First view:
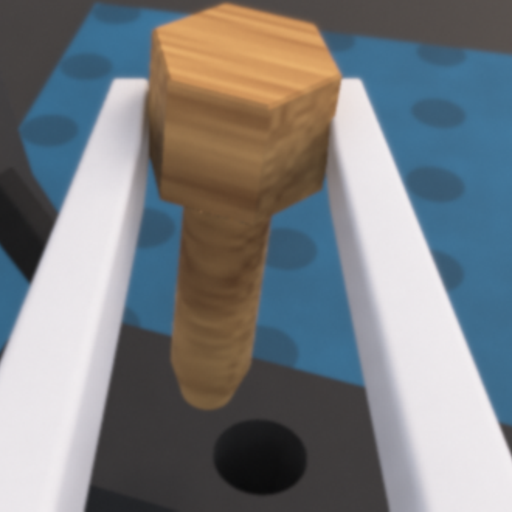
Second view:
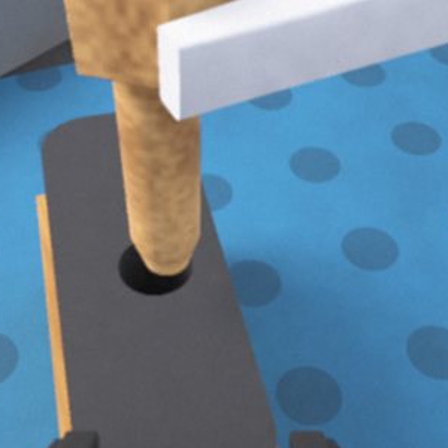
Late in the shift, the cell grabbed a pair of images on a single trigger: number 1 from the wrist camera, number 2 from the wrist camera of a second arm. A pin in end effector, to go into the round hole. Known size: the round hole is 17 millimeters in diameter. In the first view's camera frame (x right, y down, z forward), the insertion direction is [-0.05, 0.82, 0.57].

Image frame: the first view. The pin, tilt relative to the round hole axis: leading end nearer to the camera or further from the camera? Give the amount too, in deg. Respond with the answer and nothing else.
0.9° further

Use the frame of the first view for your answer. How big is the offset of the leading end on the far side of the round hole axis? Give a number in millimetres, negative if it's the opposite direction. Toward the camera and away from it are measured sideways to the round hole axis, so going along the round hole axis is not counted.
1.4

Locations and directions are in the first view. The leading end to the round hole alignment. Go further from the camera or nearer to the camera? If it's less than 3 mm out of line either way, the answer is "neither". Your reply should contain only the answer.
neither

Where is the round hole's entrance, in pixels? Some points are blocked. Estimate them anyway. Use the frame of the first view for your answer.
[260, 456]

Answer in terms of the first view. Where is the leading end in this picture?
[206, 389]

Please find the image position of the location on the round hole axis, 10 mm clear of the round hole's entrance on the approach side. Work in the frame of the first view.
[263, 418]

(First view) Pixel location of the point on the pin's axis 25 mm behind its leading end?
[219, 283]

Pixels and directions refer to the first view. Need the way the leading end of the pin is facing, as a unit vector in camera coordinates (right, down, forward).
[-0.09, 0.81, 0.58]

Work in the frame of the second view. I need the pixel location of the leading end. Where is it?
[167, 258]

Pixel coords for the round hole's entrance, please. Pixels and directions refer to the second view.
[155, 265]

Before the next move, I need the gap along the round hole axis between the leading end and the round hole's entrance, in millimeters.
14.6

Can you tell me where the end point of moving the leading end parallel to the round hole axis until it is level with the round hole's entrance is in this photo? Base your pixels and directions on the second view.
[169, 300]

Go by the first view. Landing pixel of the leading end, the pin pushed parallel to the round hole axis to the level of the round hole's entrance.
[204, 446]
